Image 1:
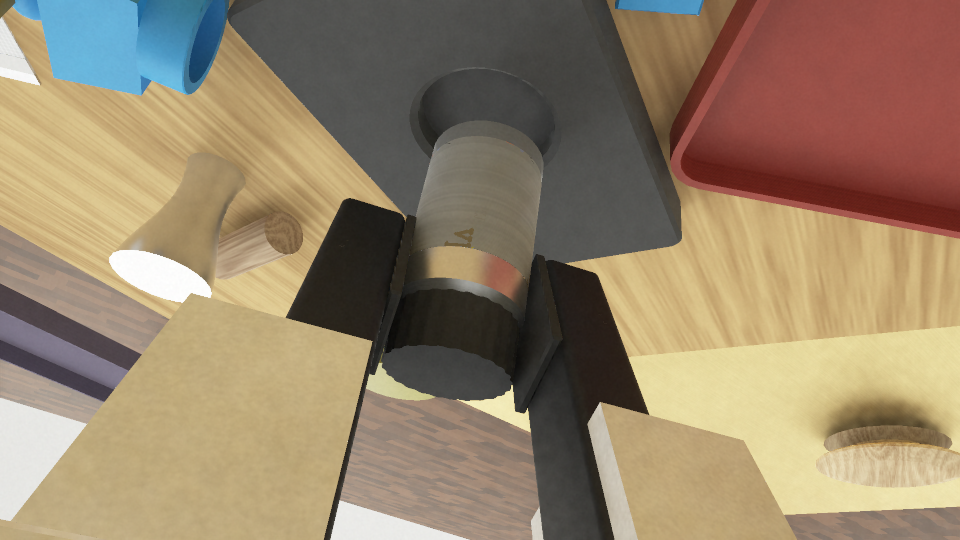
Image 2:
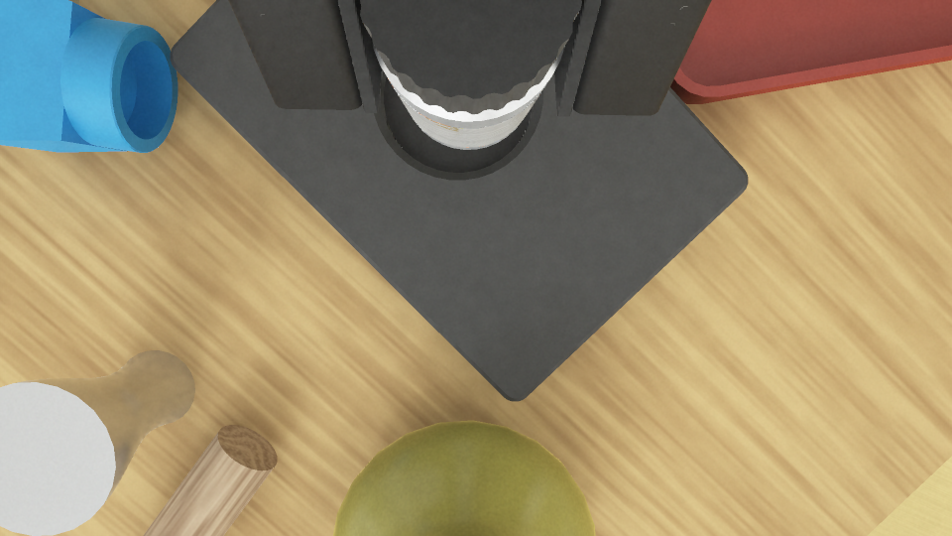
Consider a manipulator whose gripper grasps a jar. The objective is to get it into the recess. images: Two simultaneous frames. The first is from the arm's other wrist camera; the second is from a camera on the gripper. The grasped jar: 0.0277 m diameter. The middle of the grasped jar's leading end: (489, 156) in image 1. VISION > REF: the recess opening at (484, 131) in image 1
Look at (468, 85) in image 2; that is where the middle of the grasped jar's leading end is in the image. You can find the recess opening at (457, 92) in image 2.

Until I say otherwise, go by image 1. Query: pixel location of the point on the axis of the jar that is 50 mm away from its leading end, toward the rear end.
(454, 333)
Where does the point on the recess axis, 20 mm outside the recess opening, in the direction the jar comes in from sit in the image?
(472, 189)
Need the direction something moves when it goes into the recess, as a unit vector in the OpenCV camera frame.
[0.15, -0.83, 0.54]
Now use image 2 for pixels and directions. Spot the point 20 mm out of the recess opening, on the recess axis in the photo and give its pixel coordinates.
(456, 73)
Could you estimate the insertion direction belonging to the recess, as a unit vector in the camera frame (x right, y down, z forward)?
[-0.02, -0.11, 0.99]
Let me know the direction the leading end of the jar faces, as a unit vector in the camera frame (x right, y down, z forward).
[-0.02, -0.11, 0.99]
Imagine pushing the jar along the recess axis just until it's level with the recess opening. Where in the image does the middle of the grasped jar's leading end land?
(468, 92)
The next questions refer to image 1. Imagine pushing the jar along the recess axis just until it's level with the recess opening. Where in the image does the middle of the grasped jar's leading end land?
(493, 133)
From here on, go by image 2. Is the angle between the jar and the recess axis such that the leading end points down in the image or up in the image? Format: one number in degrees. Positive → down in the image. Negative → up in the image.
0
